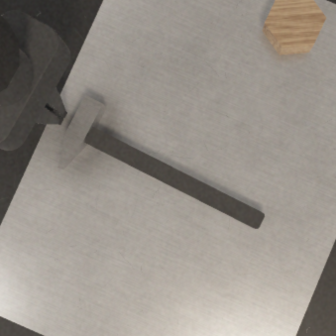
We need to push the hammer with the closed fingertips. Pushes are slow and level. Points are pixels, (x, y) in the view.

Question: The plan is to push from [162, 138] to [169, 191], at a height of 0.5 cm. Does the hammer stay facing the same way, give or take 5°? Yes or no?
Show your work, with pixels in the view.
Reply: In the view, it goes mostly down.
The center of mass is at [95, 135].
The push's line passes right of the center of mass.
Pushing down, right of the center of mass, turns it clockwise.
Answer: No
